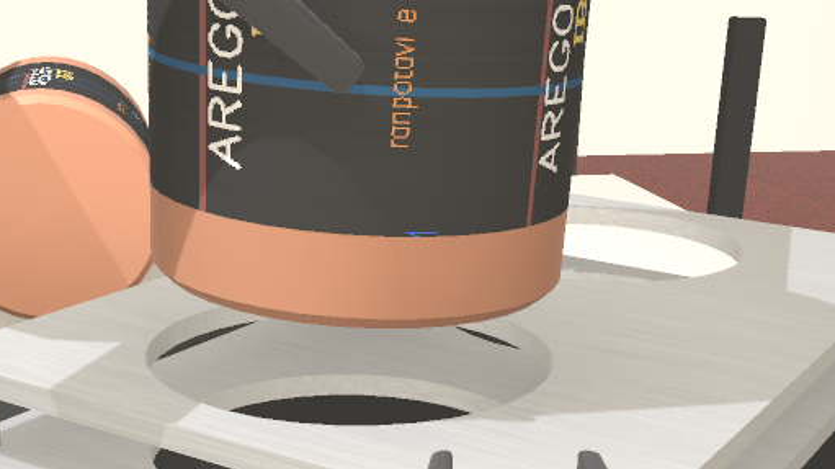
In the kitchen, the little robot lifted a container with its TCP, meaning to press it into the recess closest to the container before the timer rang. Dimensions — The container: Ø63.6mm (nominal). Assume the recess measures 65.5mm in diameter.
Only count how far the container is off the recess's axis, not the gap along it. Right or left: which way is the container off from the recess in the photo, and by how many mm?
Right, 1 mm
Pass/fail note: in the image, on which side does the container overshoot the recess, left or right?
Right
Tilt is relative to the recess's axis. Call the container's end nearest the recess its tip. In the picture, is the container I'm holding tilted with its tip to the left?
Yes
